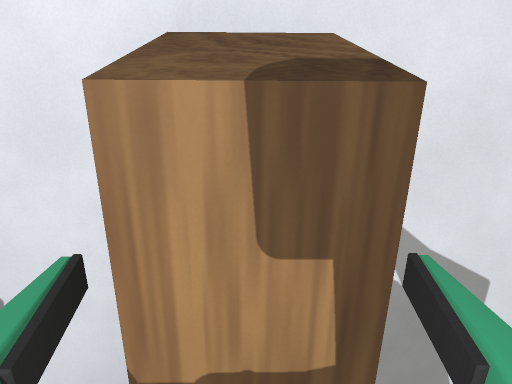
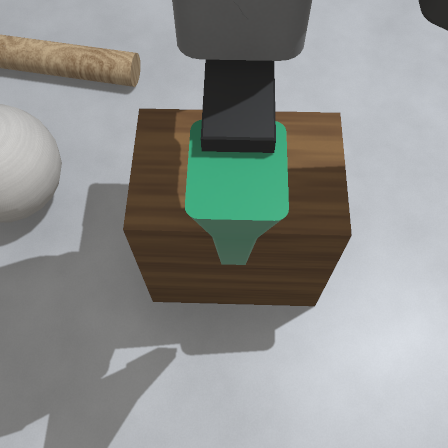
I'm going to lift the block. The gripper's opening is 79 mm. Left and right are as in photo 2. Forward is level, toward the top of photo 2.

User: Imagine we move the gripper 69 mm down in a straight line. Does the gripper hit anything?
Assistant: No.
